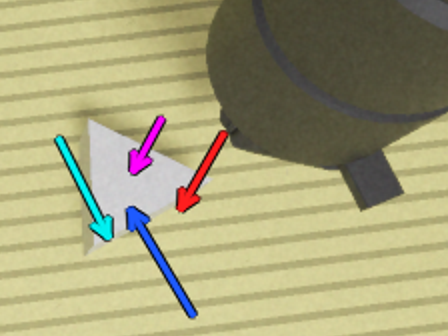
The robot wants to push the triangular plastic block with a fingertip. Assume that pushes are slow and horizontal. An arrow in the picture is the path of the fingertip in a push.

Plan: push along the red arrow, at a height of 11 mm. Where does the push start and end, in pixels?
From [223, 134] to [181, 208]

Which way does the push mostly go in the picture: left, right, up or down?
down

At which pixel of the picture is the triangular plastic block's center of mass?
[124, 189]

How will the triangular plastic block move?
It slides, and turns clockwise by about 30° (seen from above).
